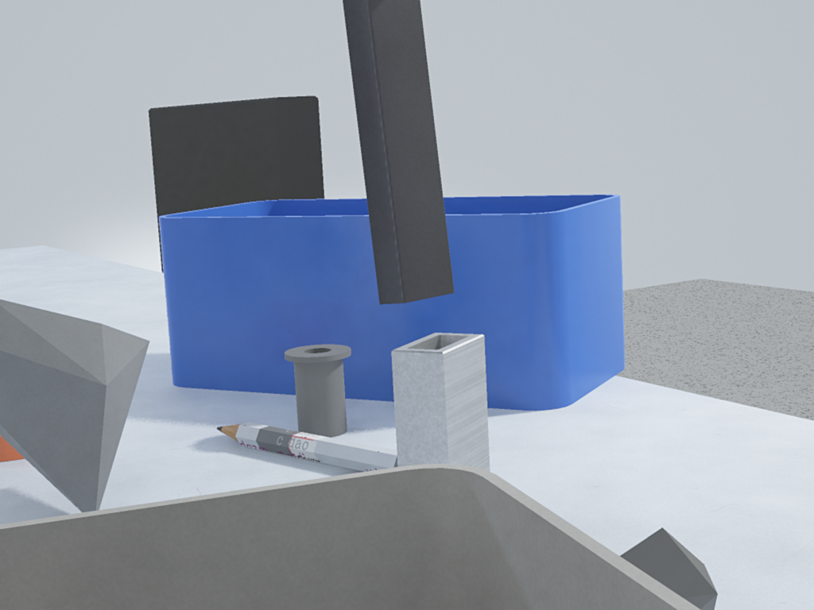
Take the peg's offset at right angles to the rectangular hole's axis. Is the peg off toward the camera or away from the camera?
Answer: toward the camera
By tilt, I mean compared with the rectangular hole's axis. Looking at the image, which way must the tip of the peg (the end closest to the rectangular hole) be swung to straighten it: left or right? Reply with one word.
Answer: left
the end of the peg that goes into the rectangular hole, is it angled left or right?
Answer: right
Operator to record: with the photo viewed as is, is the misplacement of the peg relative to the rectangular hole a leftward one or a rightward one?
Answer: Leftward
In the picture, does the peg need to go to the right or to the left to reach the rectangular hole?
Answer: It needs to go to the right.
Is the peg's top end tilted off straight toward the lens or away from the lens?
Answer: Away from the lens, 4 degrees.
